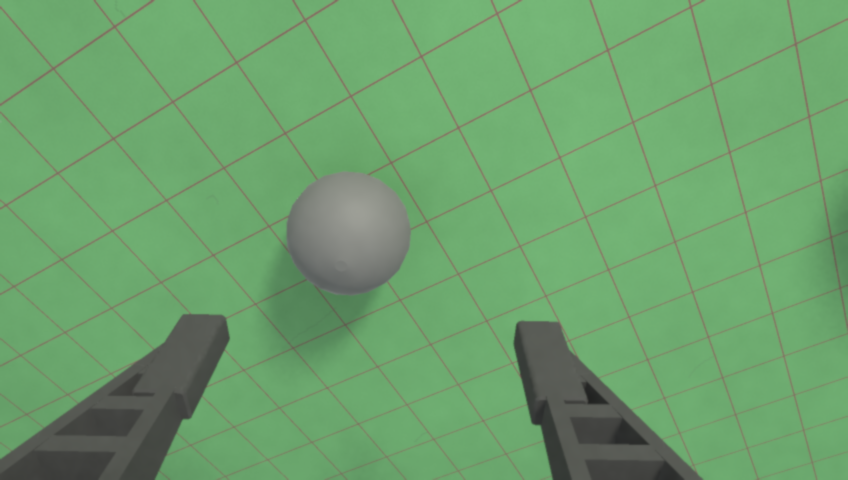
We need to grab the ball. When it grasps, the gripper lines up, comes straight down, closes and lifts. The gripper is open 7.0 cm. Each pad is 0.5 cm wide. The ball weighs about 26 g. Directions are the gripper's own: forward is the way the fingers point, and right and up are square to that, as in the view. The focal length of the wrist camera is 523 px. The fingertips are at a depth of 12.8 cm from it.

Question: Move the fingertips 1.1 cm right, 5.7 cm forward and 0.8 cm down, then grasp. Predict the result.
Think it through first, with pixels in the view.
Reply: Open fingertips: [317, 243] and [517, 248]
Their height above the table: 2.7 cm
Way in: a finger hits the ball at [308, 261].
Answer: A finger hits the ball on the way in.

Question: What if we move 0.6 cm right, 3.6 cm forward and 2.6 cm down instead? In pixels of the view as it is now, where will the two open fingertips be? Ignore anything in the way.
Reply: [294, 320] and [506, 324]

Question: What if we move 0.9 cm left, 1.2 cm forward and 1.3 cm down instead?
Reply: [218, 336] and [471, 341]

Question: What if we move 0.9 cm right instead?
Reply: [265, 328] and [550, 333]

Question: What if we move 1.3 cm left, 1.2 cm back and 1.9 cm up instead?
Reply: [132, 289] and [471, 296]
